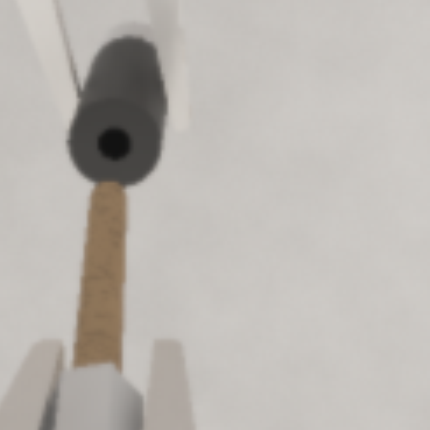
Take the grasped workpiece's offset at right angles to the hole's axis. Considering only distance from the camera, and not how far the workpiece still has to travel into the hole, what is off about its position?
It is too close to the camera
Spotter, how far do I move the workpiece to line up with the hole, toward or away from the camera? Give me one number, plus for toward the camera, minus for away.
-3.4 mm
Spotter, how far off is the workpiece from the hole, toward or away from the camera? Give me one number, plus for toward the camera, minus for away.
+3.4 mm
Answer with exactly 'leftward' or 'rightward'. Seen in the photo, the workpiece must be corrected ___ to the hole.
leftward
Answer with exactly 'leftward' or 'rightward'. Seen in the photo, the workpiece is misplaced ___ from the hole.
rightward
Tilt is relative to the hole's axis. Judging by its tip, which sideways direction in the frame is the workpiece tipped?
Left
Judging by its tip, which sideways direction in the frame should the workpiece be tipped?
Right
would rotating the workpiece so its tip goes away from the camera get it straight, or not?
no
